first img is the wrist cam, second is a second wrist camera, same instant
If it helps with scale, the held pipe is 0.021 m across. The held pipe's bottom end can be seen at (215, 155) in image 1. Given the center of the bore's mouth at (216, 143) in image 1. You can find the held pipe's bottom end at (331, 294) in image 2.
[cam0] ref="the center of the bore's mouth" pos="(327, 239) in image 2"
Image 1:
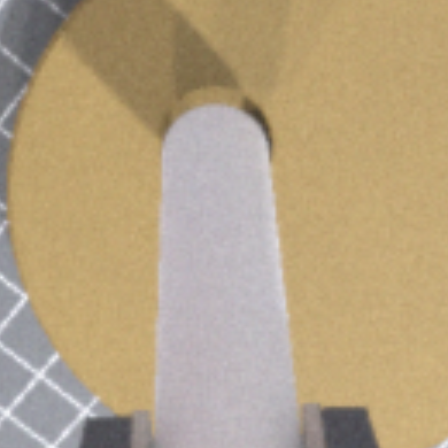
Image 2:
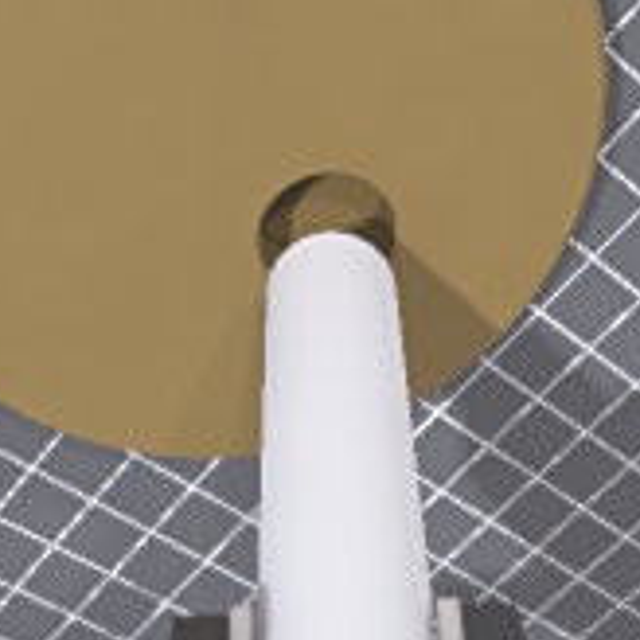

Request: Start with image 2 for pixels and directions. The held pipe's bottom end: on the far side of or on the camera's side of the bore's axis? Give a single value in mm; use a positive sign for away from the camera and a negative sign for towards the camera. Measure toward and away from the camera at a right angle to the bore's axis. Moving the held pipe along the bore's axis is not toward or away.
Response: 1
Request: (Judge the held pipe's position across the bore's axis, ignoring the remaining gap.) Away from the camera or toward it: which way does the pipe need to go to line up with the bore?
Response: toward
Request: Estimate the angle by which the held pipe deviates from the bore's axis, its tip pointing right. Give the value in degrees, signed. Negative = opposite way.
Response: 4
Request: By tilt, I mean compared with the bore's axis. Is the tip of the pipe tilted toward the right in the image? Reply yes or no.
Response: yes
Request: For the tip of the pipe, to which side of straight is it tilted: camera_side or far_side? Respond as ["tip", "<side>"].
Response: ["tip", "far_side"]
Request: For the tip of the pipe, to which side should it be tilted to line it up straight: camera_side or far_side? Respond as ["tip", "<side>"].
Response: ["tip", "camera_side"]
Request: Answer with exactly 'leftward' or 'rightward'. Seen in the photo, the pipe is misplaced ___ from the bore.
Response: leftward
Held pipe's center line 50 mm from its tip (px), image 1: (220, 280)
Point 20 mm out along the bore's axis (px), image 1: (207, 172)
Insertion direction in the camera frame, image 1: [0.06, -0.51, 0.86]
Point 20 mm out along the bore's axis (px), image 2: (342, 305)
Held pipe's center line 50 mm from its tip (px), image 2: (338, 446)
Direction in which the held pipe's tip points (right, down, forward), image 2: [-0.04, -0.63, 0.78]
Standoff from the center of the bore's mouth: 14 mm
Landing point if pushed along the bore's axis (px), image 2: (321, 248)
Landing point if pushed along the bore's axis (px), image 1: (221, 136)
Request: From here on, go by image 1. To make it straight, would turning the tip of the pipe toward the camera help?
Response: No
